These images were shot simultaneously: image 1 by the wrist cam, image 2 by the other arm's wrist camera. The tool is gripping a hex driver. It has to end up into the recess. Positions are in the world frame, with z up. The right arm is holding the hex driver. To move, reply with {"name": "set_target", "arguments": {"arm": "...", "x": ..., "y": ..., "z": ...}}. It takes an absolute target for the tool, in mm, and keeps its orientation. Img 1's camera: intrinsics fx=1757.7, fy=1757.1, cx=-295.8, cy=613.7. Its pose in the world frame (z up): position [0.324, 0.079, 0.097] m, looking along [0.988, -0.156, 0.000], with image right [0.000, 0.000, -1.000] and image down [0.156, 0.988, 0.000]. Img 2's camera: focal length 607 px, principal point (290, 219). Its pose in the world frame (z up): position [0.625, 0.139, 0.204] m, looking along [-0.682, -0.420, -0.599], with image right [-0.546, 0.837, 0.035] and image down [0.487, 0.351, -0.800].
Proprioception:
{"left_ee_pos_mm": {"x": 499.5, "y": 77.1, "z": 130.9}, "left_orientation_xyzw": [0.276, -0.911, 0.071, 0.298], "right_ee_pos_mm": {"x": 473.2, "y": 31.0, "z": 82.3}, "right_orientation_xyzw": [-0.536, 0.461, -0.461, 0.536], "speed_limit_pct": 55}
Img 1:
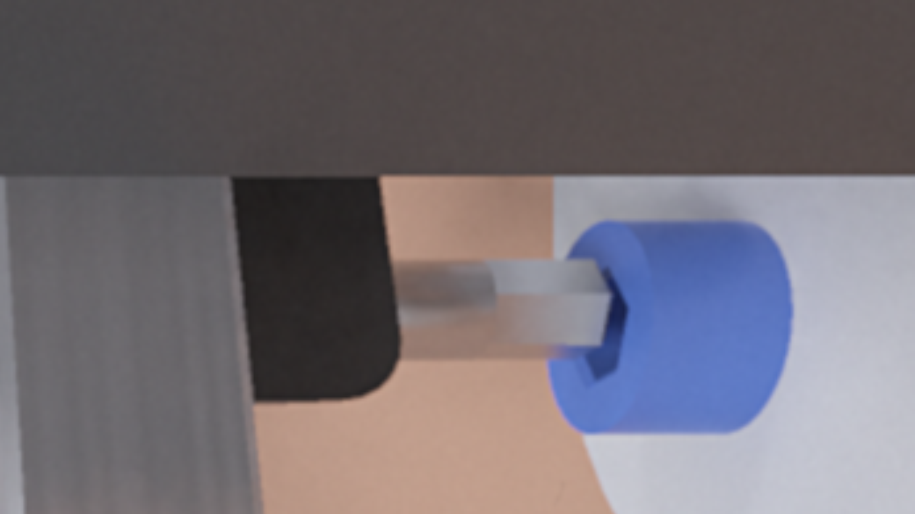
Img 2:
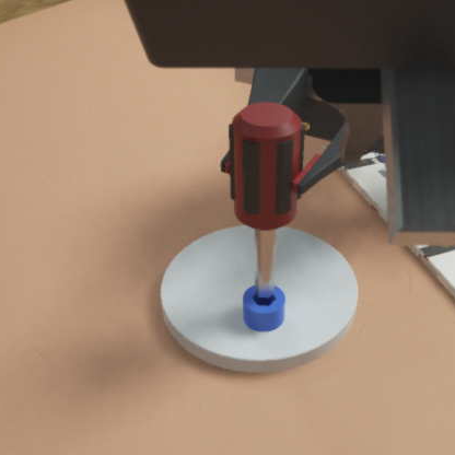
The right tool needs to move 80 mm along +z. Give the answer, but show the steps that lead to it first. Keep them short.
Now at {"x": 473.2, "y": 31.0, "z": 82.3}
Move by {"x": 0.0, "y": 0.0, "z": 80.0}
x: 473.2 + 0.0 = 473.2
y: 31.0 + 0.0 = 31.0
z: 82.3 + 80.0 = 162.3
So: {"name": "set_target", "arguments": {"arm": "right", "x": 473.2, "y": 31.0, "z": 162.3}}

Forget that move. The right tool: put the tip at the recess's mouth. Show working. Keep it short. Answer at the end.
Now at {"x": 473.2, "y": 31.0, "z": 82.3}
Move by {"x": 1.8, "y": 1.0, "z": -1.4}
x: 473.2 + 1.8 = 475.0
y: 31.0 + 1.0 = 32.0
z: 82.3 - 1.4 = 80.9
So: {"name": "set_target", "arguments": {"arm": "right", "x": 475.0, "y": 32.0, "z": 80.9}}

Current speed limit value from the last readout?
55%
